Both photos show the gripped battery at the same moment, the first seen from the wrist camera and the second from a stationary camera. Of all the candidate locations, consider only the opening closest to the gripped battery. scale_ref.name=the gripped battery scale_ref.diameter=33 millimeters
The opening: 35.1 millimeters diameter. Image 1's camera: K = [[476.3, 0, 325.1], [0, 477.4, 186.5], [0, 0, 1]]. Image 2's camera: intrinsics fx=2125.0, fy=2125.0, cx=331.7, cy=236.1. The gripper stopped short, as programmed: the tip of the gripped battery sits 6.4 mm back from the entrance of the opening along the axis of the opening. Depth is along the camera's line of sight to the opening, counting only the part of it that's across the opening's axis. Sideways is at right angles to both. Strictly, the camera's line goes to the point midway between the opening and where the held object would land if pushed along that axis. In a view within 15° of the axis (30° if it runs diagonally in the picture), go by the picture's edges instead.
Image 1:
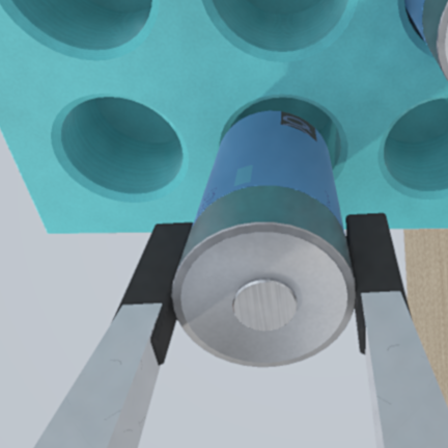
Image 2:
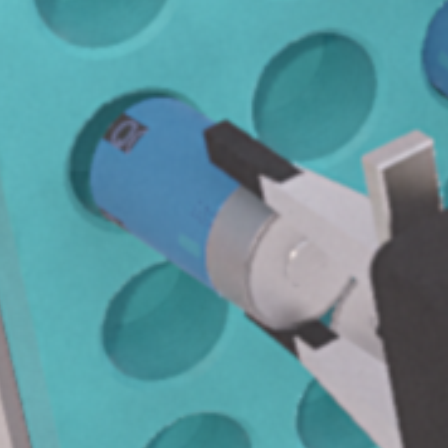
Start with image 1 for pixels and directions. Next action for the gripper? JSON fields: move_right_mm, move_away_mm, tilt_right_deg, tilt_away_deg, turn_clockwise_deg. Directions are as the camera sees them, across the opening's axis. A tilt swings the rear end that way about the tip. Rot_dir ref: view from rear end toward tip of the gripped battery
{"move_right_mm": 2.9, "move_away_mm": -0.2, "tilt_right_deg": 0, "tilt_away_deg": 12, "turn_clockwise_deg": 0}
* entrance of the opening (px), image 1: (284, 152)
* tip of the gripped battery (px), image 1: (274, 164)
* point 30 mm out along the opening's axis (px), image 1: (282, 218)
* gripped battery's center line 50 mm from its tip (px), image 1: (267, 266)
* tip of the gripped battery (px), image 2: (148, 162)
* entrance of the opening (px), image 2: (140, 161)
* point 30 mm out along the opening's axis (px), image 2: (189, 215)
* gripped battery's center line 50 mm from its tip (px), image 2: (274, 242)
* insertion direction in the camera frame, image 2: [-0.45, -0.44, 0.78]
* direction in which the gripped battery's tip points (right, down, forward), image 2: [-0.62, -0.38, 0.69]
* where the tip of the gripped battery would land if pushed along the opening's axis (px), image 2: (138, 151)
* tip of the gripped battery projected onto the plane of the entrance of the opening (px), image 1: (274, 152)
